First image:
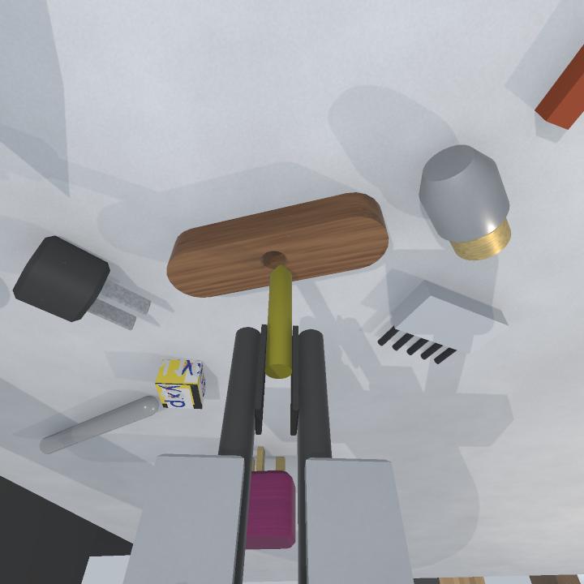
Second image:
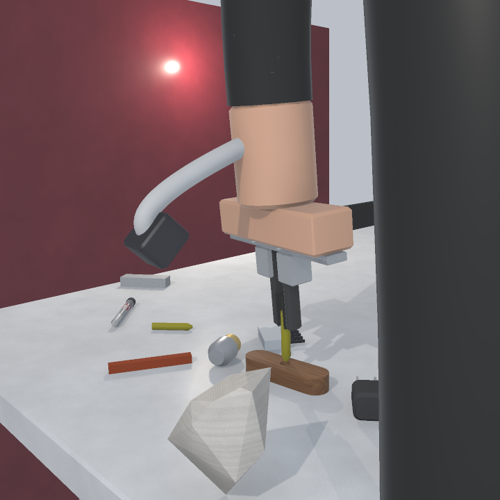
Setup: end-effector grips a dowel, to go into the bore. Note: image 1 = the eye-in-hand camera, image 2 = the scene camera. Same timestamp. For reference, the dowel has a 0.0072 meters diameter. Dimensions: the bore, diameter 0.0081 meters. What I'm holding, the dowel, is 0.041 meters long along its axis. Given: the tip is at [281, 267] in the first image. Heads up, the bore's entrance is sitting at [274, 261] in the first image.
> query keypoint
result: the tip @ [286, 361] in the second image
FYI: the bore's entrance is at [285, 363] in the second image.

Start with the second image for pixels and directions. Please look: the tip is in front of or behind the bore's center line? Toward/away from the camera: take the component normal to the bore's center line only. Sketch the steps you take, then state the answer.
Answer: The second image: tip at [286, 361], bore at [285, 363]
The first image: tip at [281, 267], bore at [274, 261]
Let g be the gap along the axis, d the offset away from the second image's camera, and s the offset to the right in the second image
s ≈ 0.8 mm
In the second image it looks 1.5 mm out along the axis: 0.92 g + 0.39 d = 1.5
In the first image it looks 2.5 mm across the axis (right is positive): 0.84 d - 0.54 s = 2.5
Solving: g = 0.2 mm, d = 3.5 mm
=> behind
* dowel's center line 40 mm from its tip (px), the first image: [278, 369]
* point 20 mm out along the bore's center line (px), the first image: [271, 306]
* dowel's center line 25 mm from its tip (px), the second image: [285, 330]
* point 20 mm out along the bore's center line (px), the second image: [284, 338]
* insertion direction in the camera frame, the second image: [0.03, 0.98, 0.20]
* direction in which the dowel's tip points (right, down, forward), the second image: [0.03, 0.98, 0.19]
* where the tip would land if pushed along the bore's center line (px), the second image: [286, 361]
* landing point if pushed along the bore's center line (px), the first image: [281, 267]
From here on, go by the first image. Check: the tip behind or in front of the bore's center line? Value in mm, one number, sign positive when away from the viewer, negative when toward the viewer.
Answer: 2.7
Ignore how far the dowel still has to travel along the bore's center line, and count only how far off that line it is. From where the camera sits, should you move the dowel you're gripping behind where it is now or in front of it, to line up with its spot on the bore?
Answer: In front
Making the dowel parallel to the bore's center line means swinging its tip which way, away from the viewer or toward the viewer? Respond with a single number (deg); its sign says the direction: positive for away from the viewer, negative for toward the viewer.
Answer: 0
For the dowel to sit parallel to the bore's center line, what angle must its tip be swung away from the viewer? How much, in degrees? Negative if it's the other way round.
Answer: 0
